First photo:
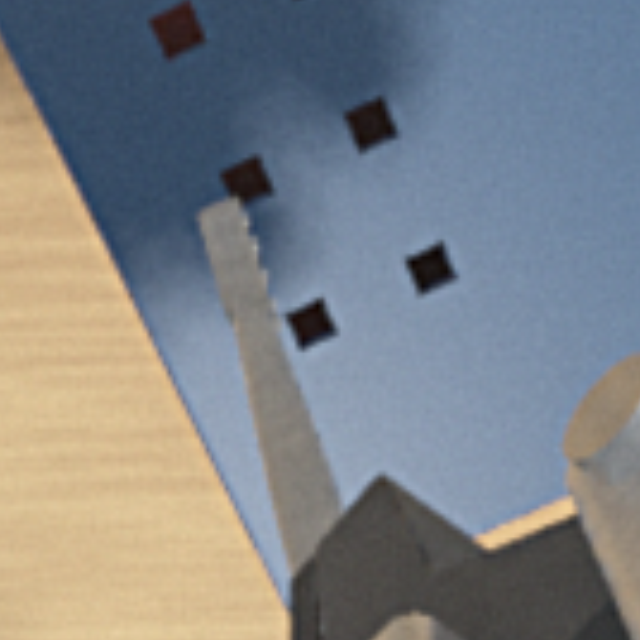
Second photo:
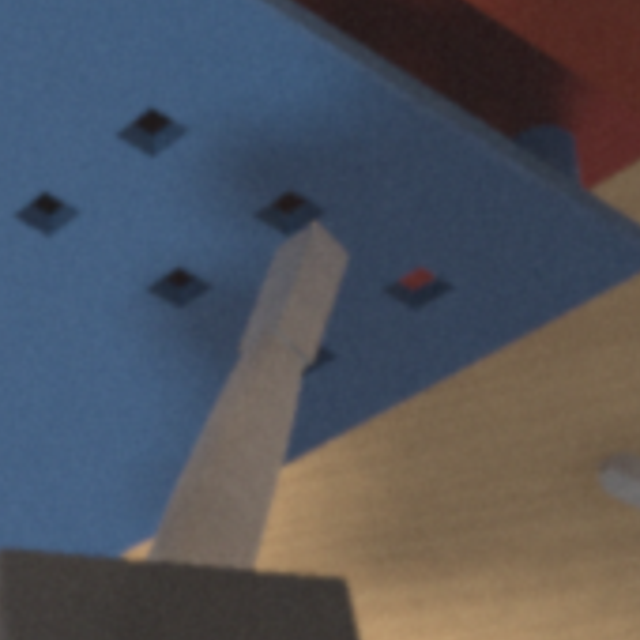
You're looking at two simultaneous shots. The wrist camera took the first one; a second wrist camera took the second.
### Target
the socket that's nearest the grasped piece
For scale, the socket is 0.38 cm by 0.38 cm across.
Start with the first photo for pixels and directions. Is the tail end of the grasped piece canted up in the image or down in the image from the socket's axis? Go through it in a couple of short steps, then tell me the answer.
Tip at [221, 211]
30 mm back along its center line: [292, 448]
If it were straight, that would be at [249, 308]
The difference has a component of 150.7 px down in the image
At about 14.58 px/mm, that's 150.7 / 14.58 = 10.3 mm
Its tail end leans asin(10.3 / 30) = 20° that way, so its tip points up in the image
So: Down
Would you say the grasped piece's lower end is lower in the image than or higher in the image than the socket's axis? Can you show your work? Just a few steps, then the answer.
Tip at [221, 211], socket at [247, 183]
Gap along the axis ≈ 4.6 mm
Pushed straight in, it lands at [218, 200]
Its miss has a component of 17.0 px down in the image
Scale that way ≈ 11.7 px/mm
Offset = 17.0 / 11.7 = 1.5 mm
So: Lower
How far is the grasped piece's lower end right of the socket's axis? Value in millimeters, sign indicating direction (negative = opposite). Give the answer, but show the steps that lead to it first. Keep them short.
Tip at [221, 211], socket at [247, 183]
Gap along the axis ≈ 4.6 mm
Pushed straight in, it lands at [218, 200]
Its miss has a component of 29.1 px left
Scale that way ≈ 11.64 px/mm
Offset = 29.1 / 11.64 = 2.5 mm
So: -2.5
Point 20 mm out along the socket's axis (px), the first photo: [268, 235]
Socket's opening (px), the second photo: [289, 213]
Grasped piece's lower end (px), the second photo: [317, 238]
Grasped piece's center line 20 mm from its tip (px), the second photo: [260, 396]
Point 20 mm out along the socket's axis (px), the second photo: [295, 425]
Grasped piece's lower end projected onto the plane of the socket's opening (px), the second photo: [315, 191]
